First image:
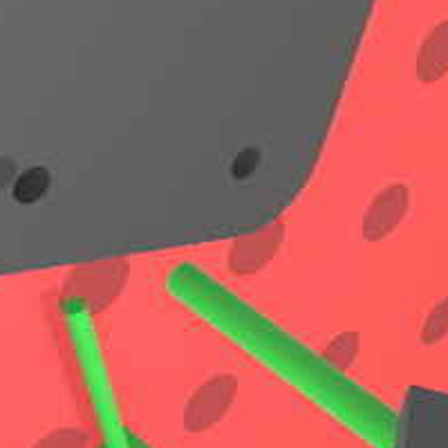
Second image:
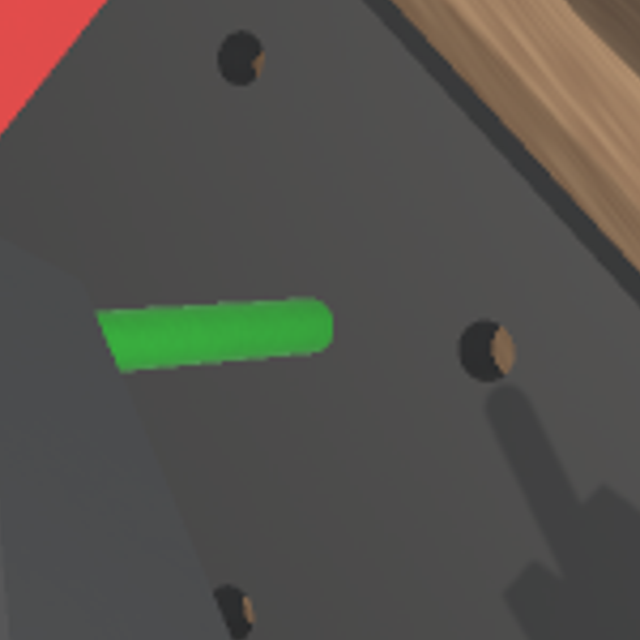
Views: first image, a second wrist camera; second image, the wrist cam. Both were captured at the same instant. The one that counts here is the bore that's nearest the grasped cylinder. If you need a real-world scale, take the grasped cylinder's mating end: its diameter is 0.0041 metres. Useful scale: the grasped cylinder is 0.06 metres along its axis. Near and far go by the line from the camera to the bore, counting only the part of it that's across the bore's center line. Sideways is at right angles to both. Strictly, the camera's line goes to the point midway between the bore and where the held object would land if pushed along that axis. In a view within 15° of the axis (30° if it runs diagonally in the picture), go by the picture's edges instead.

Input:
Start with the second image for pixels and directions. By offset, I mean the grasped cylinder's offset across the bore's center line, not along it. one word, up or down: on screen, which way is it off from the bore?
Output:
up

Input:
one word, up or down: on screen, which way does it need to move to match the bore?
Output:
down

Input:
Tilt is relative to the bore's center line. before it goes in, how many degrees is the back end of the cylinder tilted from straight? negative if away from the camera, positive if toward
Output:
-1.6°

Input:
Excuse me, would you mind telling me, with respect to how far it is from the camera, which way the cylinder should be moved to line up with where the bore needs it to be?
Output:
Nearer the camera

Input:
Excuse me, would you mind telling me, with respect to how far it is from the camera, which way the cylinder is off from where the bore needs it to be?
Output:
Too far from the camera
